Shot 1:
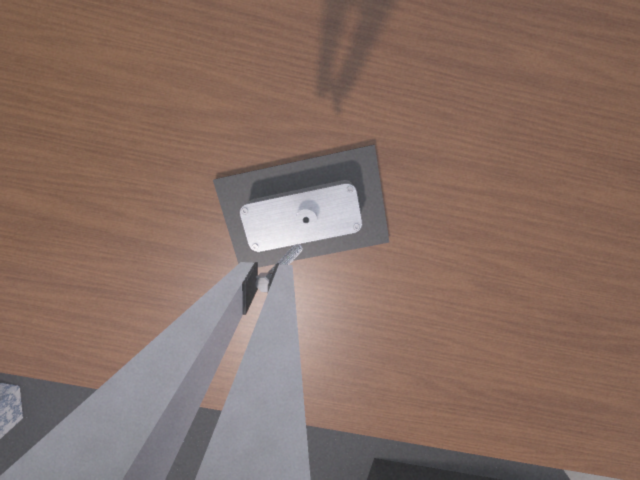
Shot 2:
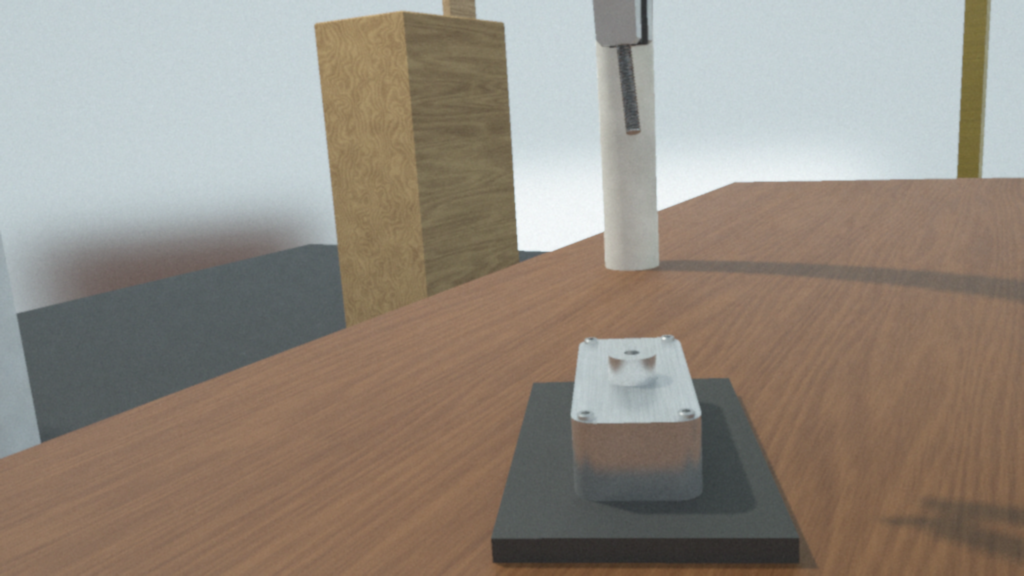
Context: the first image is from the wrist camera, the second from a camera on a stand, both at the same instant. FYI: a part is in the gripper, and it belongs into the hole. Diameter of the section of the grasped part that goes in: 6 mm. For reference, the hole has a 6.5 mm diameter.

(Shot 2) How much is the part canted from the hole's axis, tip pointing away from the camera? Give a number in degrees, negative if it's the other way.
-21
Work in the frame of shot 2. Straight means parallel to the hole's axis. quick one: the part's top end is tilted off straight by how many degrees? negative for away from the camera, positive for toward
-21°
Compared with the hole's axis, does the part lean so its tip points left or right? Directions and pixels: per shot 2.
Right
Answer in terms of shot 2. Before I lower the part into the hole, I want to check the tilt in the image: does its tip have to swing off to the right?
No
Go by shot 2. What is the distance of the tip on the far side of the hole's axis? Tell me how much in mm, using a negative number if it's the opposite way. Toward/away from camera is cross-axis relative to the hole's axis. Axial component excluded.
-1.1
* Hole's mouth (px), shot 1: (306, 220)
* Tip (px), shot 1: (298, 247)
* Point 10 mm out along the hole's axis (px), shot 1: (305, 222)
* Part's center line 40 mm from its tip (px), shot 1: (267, 280)
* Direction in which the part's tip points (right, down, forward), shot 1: [0.35, -0.41, 0.84]
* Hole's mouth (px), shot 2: (631, 352)
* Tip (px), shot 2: (633, 132)
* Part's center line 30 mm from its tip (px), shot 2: (625, 59)
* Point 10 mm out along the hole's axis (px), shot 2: (631, 328)
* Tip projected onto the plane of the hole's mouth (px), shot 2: (640, 353)
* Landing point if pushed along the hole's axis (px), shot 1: (306, 216)
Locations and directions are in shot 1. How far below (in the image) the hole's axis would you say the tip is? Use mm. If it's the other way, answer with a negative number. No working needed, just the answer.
-3.7
